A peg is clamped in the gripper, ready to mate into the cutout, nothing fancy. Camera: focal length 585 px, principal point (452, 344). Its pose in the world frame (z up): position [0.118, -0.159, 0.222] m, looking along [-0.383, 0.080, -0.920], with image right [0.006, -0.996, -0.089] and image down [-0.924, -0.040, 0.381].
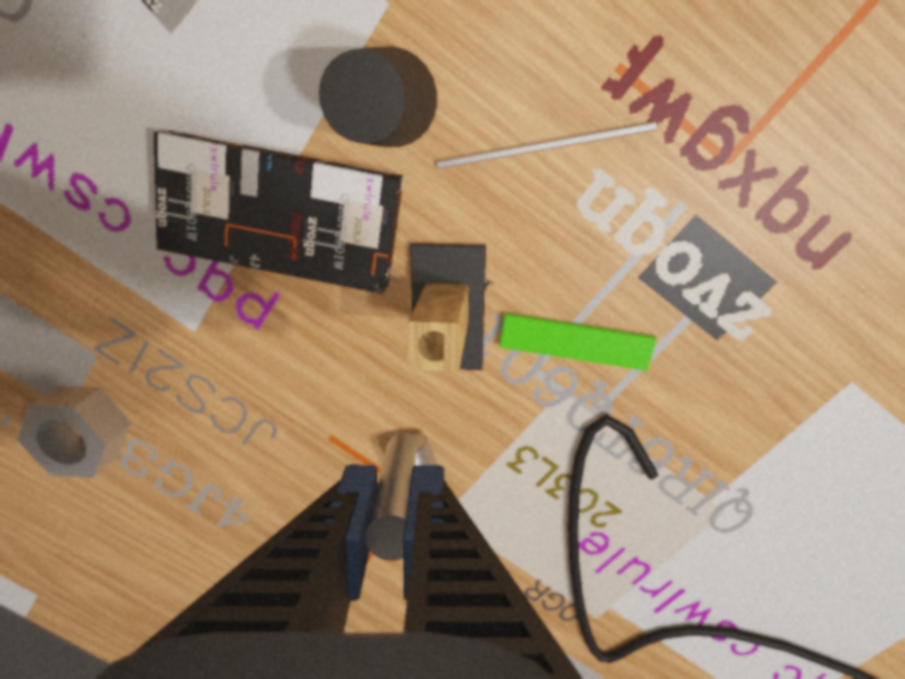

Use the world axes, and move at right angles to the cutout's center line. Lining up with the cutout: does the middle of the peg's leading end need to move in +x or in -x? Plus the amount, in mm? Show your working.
Move right ≈ -0.9 mm, along [-0.27, -0.96, 0.00]
Move away from the camera ≈ -15.1 mm, along [-0.96, 0.27, 0.00]
x: -0.9 × -0.27 + -15.1 × -0.96 = 14.7 mm
So: +x, 14.7 mm

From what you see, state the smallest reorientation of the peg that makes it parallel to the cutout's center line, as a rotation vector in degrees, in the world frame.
[-6, -9, 0]

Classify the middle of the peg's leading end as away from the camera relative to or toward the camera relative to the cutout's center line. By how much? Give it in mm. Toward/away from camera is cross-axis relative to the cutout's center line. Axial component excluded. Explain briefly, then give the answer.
Tip at (405, 450), cutout at (433, 347)
Gap along the axis ≈ 43.7 mm
Pushed straight in, it lands at (424, 384)
Its miss has a component of 38.3 px away from the camera
Scale that way ≈ 2.53 px/mm
Offset = 38.3 / 2.53 = 15.1 mm
So: away, 15.1 mm

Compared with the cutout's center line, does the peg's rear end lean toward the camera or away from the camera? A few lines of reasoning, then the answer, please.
Tip at (405, 450)
30 mm back along its center line: (397, 501)
If it were straight, that would be at (385, 517)
The difference has a component of 17.8 px toward the camera
At about 3.29 px/mm, that's 17.8 / 3.29 = 5.4 mm
Its rear end leans asin(5.4 / 30) = 10° that way, so its tip points away from the camera
So: toward

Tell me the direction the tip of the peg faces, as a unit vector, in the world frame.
[-0.16, 0.10, -0.98]

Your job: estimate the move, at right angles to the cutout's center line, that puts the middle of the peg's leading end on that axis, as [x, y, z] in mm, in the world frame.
[14.8, -3.2, 0.0]

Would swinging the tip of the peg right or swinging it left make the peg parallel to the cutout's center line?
right

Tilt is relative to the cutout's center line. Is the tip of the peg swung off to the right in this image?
No.

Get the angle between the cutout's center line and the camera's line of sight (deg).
24°

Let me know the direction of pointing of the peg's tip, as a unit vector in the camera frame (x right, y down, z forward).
[-0.01, -0.23, 0.97]

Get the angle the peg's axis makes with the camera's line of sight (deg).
24°
